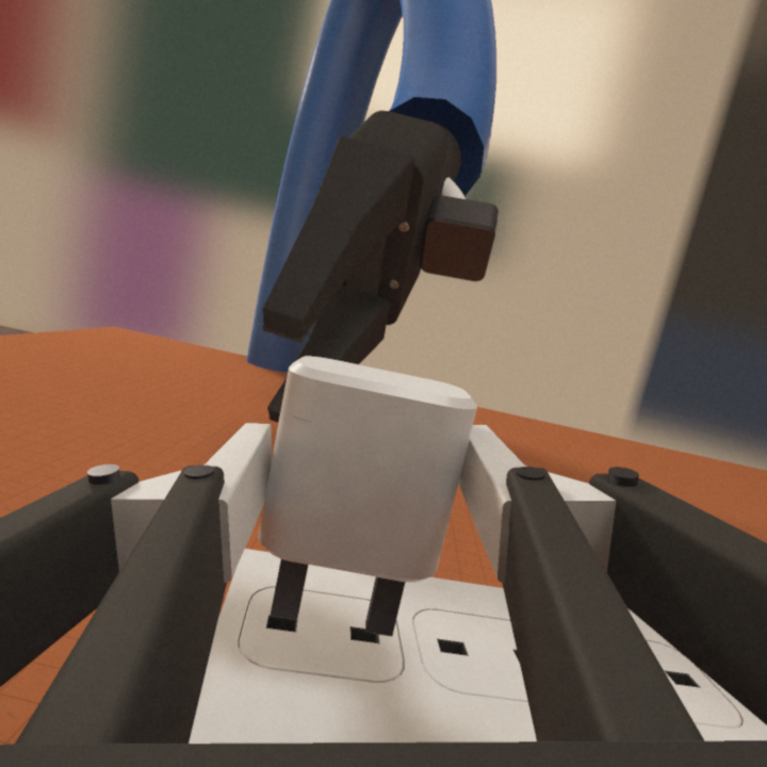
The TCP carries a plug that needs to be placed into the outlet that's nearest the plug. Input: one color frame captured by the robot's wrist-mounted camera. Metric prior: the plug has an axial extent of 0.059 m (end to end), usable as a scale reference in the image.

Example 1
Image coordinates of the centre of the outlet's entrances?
(323,629)
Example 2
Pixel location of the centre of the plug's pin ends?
(331,622)
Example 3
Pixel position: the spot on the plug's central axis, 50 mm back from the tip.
(376,415)
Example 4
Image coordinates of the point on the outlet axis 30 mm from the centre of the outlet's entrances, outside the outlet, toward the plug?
(346,524)
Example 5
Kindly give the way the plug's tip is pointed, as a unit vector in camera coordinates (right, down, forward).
[-0.21, 0.97, 0.16]
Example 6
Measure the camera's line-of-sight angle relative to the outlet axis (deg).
55°
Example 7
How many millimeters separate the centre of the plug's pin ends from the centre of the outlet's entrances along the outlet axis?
12.7 mm
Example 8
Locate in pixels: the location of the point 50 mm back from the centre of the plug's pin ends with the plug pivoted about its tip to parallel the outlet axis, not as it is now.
(376,415)
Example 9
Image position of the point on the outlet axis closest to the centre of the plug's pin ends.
(333,585)
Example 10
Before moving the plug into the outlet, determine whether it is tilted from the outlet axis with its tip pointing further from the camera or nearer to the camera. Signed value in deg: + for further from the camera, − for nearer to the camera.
0
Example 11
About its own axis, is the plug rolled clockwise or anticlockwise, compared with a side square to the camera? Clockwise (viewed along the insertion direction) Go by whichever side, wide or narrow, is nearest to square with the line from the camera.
Anticlockwise
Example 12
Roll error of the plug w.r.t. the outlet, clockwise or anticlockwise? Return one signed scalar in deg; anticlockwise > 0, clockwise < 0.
-3
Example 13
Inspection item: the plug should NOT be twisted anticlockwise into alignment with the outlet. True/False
False
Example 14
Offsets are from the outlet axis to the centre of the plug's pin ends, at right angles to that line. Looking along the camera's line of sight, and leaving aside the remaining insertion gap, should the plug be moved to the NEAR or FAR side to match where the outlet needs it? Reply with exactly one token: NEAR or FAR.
FAR
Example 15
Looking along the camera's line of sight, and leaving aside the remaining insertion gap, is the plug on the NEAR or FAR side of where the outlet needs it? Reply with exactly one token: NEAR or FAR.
NEAR
